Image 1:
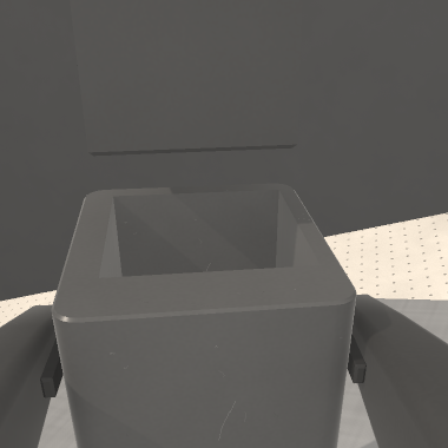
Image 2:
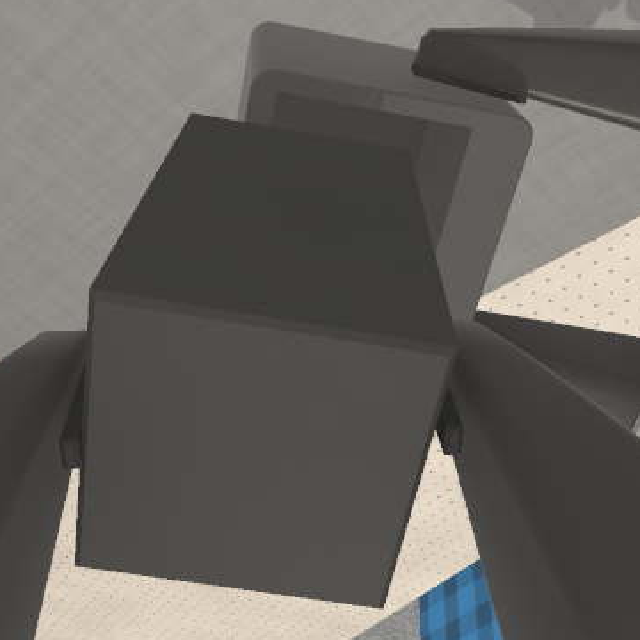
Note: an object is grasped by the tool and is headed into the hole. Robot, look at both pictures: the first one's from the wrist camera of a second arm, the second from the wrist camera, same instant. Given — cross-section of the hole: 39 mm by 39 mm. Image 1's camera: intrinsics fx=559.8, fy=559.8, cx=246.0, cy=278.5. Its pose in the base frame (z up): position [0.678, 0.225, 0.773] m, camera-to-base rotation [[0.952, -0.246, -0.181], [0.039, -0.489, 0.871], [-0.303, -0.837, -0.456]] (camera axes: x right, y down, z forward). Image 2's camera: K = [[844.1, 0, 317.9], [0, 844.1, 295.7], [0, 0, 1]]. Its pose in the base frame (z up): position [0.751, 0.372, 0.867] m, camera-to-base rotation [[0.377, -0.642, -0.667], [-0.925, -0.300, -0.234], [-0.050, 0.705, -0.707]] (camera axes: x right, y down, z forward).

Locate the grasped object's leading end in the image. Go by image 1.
(187, 134)

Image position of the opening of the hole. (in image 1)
(203, 226)

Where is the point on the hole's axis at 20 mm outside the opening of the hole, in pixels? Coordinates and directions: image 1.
(201, 128)

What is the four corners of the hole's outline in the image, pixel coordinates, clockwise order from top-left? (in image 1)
(113, 196), (278, 189), (320, 265), (98, 278)

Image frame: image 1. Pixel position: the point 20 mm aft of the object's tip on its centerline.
(183, 33)

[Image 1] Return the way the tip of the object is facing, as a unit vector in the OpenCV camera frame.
[0.00, 0.91, 0.41]

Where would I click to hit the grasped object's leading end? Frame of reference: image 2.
(284, 230)

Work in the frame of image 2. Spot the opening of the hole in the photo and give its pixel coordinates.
(354, 203)

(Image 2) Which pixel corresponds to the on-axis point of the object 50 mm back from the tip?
(264, 375)

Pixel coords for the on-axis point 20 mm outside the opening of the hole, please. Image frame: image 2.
(366, 243)

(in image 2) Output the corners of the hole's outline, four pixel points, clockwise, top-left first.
(277, 91), (472, 127), (421, 300), (243, 273)

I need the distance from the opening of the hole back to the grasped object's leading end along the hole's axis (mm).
15 mm

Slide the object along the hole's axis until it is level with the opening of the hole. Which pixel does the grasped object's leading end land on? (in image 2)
(281, 200)

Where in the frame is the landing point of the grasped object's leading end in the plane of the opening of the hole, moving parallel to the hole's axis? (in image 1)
(190, 200)

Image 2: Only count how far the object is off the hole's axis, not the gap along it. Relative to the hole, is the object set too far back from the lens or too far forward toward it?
Too far forward toward the lens, 4 mm.

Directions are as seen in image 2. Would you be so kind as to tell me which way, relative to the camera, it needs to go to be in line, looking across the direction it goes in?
Away from the camera

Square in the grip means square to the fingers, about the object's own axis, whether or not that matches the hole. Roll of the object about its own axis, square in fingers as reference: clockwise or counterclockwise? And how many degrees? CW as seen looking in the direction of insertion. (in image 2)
clockwise, 9 degrees

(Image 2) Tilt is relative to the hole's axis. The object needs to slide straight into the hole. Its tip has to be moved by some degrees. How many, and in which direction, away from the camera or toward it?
2 degrees, toward the camera.

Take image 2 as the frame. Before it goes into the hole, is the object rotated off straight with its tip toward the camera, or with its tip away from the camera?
It's rotated with its tip away from the camera.

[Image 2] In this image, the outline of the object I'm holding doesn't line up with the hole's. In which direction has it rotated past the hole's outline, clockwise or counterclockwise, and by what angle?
Counterclockwise, 2°.

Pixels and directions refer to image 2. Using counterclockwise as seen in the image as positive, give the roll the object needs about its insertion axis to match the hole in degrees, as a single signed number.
-2

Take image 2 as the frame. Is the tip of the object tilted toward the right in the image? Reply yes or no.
yes

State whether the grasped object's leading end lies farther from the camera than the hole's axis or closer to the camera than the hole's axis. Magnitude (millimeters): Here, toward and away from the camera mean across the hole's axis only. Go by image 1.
farther, 15 mm

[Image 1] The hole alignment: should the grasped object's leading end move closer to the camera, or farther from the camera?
closer

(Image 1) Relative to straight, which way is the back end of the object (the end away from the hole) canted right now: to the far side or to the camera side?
Far side

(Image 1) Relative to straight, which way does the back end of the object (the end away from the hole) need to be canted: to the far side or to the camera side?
Camera side
